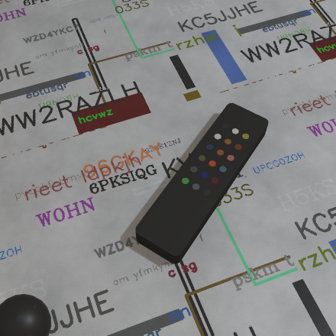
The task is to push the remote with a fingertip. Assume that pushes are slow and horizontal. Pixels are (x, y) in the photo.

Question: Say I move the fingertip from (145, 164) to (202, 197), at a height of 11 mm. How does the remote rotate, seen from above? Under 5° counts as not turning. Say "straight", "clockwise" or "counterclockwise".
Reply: counterclockwise
